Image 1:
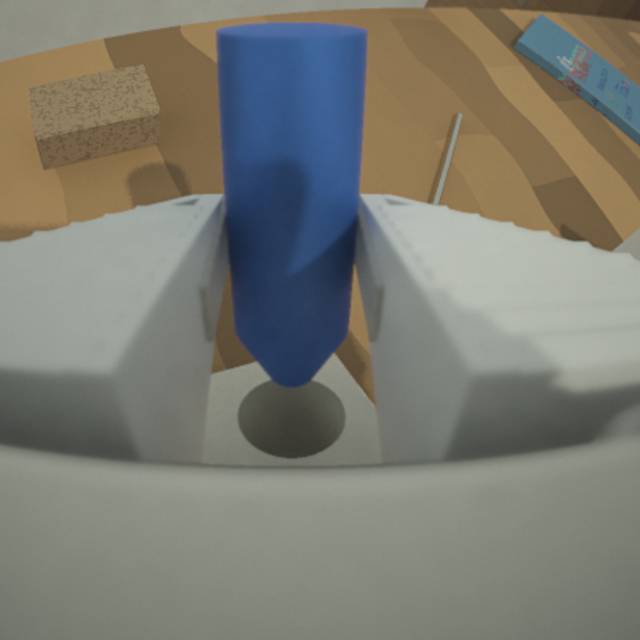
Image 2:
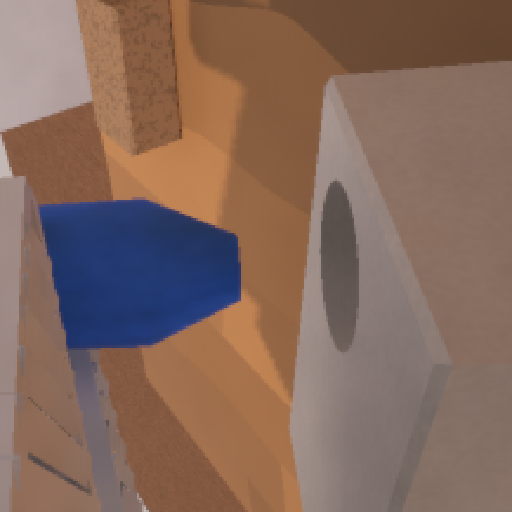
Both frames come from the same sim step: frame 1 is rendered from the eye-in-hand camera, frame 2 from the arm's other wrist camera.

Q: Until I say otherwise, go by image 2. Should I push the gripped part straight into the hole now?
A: Yes. It's lined up and straight, so push it straight in.
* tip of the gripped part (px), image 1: (291, 370)
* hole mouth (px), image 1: (291, 414)
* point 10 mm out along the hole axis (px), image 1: (292, 374)
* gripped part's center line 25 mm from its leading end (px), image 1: (291, 231)
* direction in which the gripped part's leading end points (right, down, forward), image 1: [0.00, 0.86, 0.50]
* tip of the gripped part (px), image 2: (238, 267)
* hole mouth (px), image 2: (337, 266)
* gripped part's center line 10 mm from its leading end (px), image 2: (147, 272)
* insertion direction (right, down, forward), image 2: [0.99, -0.05, -0.14]
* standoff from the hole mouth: 10 mm
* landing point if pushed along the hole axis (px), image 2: (336, 263)
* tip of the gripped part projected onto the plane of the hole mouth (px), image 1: (291, 413)
